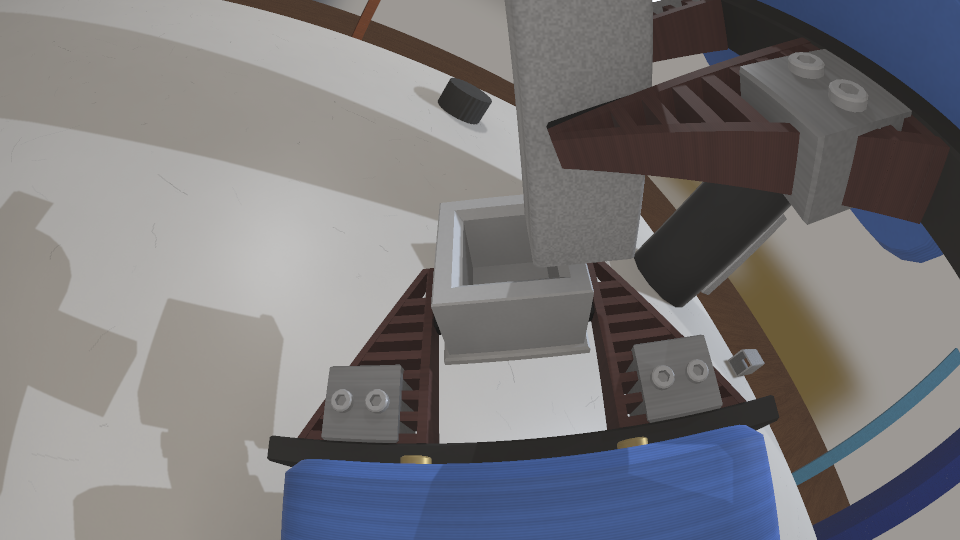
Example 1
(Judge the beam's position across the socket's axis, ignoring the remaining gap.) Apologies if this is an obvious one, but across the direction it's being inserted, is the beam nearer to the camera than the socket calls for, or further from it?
nearer
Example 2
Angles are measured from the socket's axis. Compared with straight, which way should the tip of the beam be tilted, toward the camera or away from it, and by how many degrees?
Away from the camera, 9°
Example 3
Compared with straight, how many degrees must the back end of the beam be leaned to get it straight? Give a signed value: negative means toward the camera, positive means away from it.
-9°
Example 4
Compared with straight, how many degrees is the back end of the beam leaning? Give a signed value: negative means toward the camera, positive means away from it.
+9°
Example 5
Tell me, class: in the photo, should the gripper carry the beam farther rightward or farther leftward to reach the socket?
It should carry it farther leftward.
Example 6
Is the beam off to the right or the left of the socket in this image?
The right
